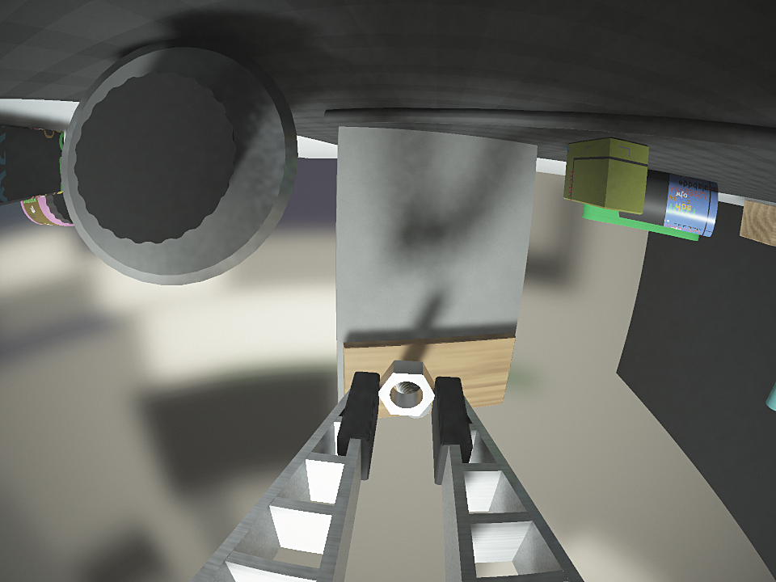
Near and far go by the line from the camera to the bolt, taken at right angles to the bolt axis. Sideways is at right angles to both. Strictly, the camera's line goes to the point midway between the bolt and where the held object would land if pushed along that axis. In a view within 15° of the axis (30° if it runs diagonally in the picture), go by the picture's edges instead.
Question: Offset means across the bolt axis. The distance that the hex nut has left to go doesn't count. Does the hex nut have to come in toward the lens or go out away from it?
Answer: out
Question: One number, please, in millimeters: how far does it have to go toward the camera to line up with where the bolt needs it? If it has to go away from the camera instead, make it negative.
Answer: -18.8 mm
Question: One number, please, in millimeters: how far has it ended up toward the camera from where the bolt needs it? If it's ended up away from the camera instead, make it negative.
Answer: +18.8 mm
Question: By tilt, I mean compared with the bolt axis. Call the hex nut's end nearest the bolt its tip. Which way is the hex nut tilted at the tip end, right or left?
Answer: Right
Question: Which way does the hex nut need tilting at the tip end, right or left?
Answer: Left
